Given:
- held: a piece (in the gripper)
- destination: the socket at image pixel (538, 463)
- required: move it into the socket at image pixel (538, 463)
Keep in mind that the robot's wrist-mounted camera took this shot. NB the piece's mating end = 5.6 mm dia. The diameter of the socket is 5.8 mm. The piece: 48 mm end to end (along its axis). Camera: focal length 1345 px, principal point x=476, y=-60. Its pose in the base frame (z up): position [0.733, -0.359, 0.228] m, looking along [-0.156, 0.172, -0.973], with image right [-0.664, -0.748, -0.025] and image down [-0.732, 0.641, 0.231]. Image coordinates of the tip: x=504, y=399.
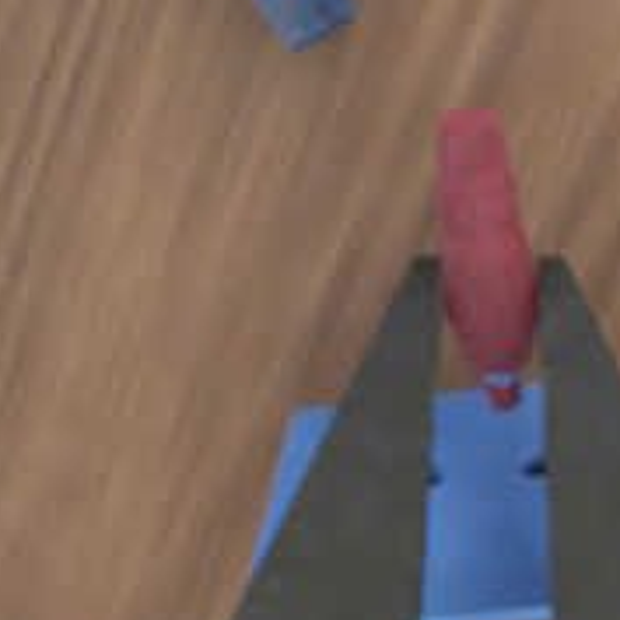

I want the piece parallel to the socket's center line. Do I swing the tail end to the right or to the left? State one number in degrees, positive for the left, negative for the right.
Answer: 1
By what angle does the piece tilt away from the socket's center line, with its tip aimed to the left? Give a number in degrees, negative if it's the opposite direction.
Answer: 1
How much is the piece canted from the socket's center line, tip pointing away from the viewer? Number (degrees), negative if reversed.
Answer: 7
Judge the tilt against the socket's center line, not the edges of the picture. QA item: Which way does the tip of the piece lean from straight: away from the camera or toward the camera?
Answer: The tip leans 7° away from the camera.
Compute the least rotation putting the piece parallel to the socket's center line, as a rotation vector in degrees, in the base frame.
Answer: [4, 6, 2]
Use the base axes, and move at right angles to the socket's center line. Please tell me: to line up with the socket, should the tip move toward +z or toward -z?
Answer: +z
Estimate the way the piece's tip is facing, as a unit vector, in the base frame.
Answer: [-0.81, 0.57, -0.12]
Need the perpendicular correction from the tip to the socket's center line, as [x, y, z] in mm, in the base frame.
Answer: [-2.2, -3.3, 4.8]
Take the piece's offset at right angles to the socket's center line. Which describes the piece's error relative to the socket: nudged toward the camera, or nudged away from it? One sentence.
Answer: It's nudged away from the camera.
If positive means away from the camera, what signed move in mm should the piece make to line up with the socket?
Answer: -5 mm
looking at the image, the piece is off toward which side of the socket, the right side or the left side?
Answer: the left side
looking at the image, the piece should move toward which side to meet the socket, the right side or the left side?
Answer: the right side
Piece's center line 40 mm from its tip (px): x=473, y=169
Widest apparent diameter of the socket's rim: 39 px
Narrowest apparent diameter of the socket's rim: 24 px
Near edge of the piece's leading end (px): x=506, y=411
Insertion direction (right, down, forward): [0.14, 0.96, 0.22]
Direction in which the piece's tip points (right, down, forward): [0.12, 0.93, 0.35]
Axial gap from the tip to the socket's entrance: 8 mm
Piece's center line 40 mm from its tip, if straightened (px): x=466, y=155
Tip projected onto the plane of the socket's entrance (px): x=512, y=447
